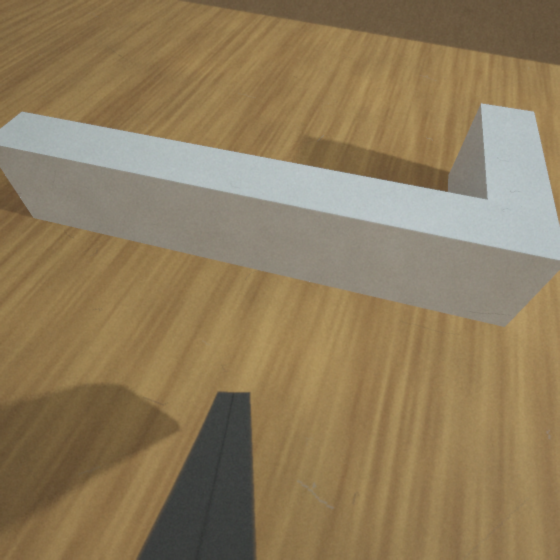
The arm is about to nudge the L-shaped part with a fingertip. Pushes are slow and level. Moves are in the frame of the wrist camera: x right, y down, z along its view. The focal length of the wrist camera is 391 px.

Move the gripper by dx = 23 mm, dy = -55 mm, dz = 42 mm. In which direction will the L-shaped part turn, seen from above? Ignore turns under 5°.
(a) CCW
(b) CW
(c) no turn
c
